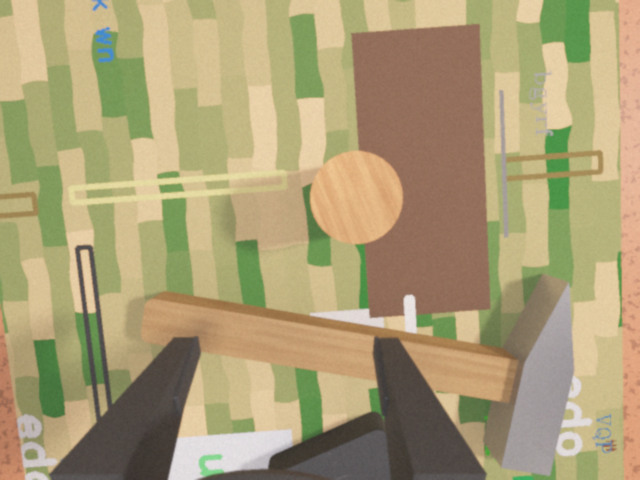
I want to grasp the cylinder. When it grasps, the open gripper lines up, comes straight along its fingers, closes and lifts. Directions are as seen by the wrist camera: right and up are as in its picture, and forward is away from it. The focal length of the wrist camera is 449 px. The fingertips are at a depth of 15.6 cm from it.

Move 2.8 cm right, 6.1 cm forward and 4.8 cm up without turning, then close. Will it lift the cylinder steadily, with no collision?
Yes.

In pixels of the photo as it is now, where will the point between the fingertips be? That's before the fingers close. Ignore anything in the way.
(354, 214)
